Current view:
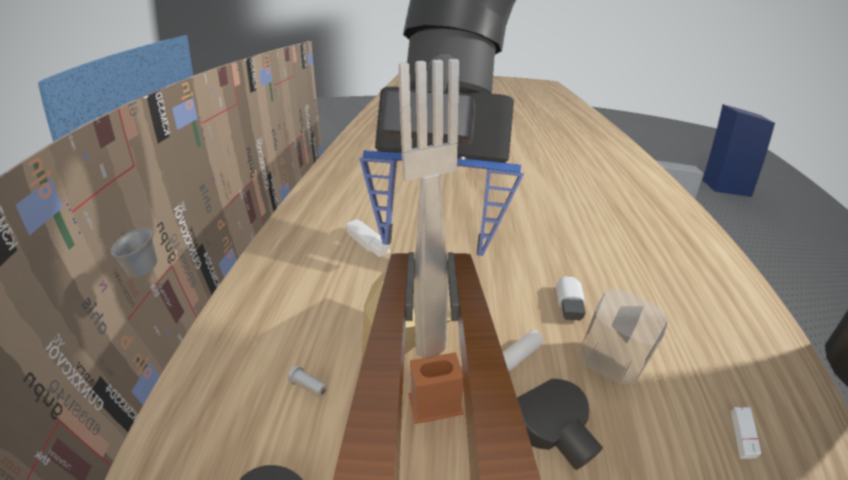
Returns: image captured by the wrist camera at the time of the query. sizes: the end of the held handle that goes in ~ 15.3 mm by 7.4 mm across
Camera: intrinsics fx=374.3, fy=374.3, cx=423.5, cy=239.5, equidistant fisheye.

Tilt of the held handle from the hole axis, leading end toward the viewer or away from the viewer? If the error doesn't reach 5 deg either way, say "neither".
neither
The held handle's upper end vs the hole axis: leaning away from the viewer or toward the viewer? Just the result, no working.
Toward
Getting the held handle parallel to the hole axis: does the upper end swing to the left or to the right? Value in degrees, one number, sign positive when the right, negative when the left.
0
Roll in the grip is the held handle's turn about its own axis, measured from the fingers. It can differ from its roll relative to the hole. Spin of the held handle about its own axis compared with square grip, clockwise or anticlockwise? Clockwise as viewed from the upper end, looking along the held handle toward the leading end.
Anticlockwise
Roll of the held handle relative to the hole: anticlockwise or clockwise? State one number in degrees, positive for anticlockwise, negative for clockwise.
+11
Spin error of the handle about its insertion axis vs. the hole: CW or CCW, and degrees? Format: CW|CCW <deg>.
CCW 11
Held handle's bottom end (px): (431, 353)
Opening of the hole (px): (436, 368)
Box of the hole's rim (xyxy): [420, 360, 453, 377]
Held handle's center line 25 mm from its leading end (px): (431, 321)
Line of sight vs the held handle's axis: 36 deg
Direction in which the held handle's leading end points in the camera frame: [0.02, 0.80, 0.59]
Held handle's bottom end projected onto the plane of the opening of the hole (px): (431, 368)
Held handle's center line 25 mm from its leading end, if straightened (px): (431, 319)
